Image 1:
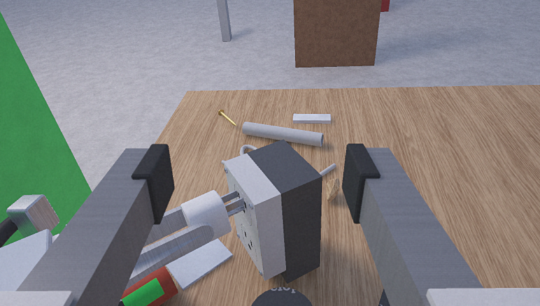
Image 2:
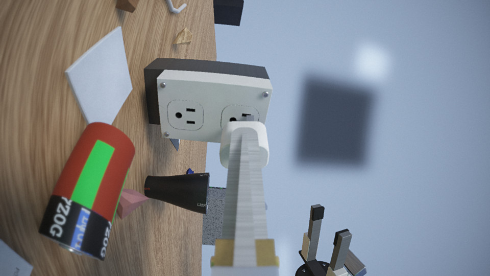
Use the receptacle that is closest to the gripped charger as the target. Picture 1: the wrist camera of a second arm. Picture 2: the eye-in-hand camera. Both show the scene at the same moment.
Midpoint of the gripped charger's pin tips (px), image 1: (241, 201)
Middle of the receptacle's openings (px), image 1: (242, 204)
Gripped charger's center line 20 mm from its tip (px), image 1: (219, 212)
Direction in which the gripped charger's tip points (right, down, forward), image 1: [0.86, -0.37, 0.35]
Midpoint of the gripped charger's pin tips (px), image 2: (244, 121)
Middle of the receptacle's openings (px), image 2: (239, 120)
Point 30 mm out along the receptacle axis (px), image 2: (240, 141)
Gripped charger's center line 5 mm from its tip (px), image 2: (244, 125)
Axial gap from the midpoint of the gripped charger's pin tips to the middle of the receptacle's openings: 0.4 mm
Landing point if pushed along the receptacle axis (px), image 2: (244, 121)
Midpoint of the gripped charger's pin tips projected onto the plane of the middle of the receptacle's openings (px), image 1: (242, 201)

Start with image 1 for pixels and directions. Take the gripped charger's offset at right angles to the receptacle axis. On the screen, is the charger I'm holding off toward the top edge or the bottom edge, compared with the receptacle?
top

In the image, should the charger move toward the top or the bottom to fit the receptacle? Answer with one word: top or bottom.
bottom

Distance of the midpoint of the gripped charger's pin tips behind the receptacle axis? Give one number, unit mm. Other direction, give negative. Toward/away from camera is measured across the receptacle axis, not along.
-3.2

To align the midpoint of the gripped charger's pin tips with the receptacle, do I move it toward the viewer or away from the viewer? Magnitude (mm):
Away, 3.2 mm

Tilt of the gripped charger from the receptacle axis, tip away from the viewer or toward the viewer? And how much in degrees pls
0 degrees

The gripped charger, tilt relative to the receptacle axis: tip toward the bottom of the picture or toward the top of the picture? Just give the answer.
Up

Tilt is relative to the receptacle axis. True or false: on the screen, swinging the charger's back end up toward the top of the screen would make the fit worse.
False

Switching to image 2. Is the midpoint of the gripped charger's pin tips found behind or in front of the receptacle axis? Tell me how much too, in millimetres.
Behind, 0.9 mm
